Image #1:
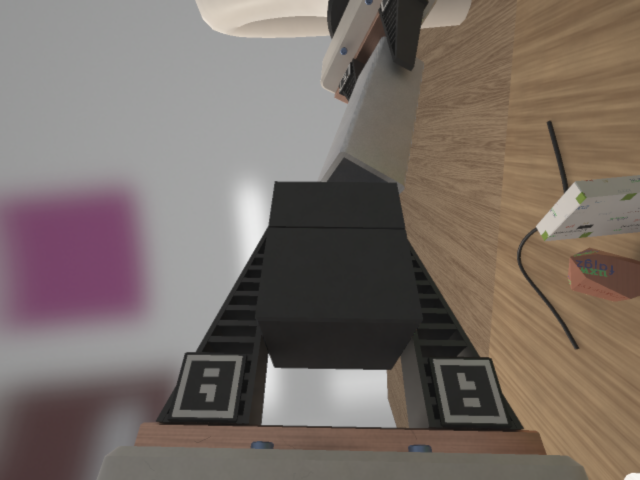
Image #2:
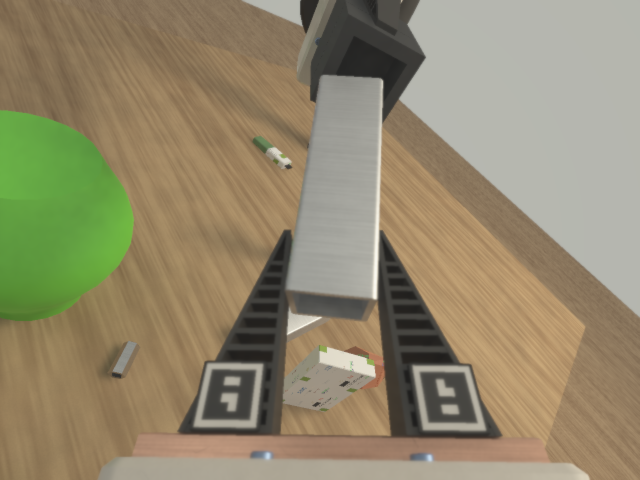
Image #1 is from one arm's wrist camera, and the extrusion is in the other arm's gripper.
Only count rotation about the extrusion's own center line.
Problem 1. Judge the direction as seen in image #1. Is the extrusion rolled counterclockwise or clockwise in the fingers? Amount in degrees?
0.6 degrees clockwise
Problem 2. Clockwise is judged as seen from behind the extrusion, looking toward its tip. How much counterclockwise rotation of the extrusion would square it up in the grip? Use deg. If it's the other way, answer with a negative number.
-0.6
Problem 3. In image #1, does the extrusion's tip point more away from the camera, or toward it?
toward
